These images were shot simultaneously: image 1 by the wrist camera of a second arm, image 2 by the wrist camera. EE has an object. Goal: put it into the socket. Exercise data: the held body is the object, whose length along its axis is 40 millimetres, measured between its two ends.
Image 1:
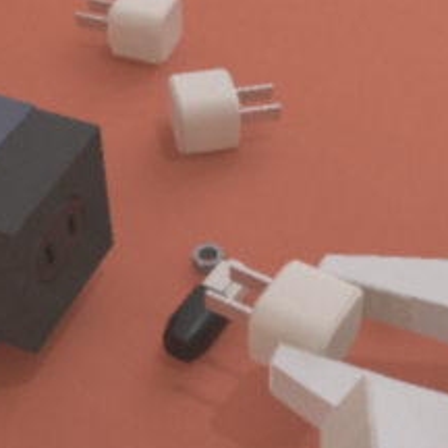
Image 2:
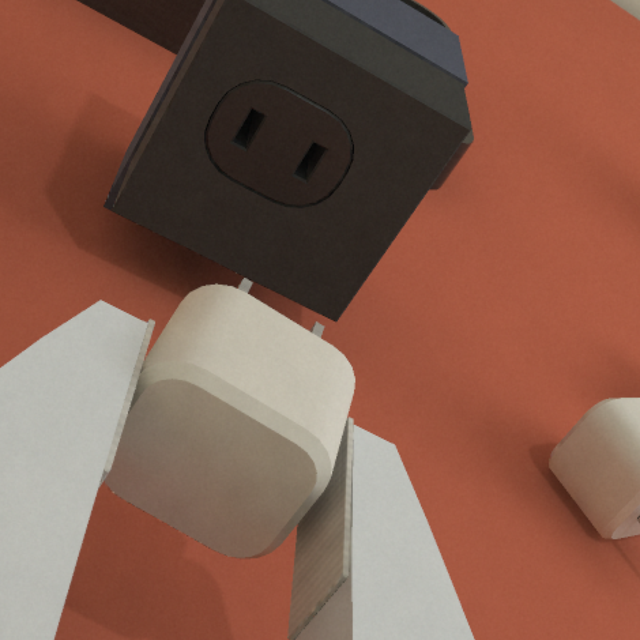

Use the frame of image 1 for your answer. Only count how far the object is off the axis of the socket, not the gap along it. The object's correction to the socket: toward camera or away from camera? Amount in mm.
Toward camera, 7 mm.
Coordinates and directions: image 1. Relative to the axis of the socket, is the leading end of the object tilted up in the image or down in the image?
Up
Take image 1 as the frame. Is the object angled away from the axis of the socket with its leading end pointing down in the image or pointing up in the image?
Up
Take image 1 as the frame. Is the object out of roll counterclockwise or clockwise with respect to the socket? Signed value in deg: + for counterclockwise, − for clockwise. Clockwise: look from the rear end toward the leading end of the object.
-1
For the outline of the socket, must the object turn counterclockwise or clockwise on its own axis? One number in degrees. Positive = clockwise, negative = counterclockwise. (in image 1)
-1
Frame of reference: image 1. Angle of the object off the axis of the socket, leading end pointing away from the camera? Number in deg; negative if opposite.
6
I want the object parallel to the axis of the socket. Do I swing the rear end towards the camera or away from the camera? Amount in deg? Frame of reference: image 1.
Away, 6 deg
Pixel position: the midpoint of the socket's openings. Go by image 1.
(61, 240)
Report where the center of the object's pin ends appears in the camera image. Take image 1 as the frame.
(218, 284)
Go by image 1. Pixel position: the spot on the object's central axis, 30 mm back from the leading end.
(310, 326)
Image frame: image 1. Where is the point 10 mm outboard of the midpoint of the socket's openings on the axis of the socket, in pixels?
(92, 249)
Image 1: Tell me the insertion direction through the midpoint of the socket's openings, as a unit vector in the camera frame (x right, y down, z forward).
[-0.94, -0.27, 0.21]
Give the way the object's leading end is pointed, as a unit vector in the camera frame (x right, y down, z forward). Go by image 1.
[-0.87, -0.37, 0.31]
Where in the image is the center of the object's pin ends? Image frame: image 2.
(275, 315)
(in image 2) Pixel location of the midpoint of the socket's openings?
(279, 146)
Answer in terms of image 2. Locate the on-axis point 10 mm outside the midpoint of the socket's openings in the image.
(275, 170)
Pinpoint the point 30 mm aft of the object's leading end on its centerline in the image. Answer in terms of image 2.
(227, 426)
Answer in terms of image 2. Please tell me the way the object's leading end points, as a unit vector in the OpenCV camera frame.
[0.12, -0.48, 0.87]
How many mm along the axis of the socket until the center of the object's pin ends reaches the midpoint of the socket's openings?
47 mm
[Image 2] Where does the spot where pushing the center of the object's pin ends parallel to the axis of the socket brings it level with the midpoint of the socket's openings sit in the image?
(291, 179)
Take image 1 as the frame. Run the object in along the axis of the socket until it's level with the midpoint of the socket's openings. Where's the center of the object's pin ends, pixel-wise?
(71, 240)
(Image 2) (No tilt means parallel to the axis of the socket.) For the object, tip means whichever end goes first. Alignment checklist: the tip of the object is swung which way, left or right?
right
